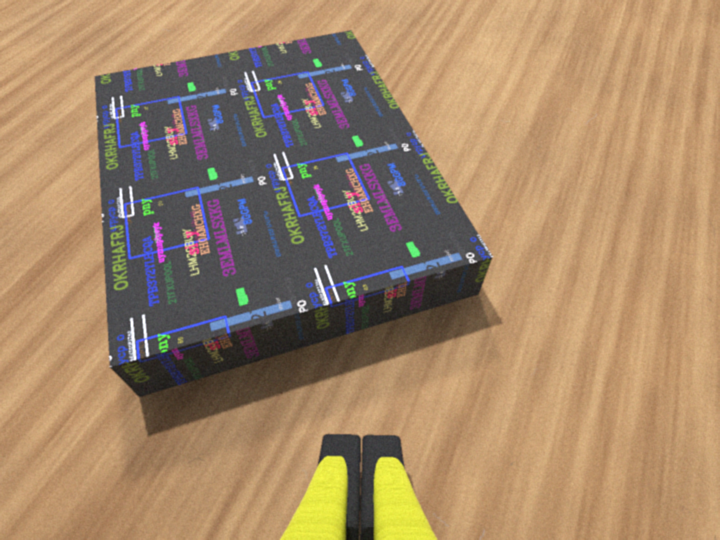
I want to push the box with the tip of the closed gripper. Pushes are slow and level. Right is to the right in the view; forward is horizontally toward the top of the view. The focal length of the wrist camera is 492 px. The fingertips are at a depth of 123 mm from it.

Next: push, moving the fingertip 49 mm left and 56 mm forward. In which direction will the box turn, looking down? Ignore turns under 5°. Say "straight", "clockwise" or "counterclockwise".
clockwise
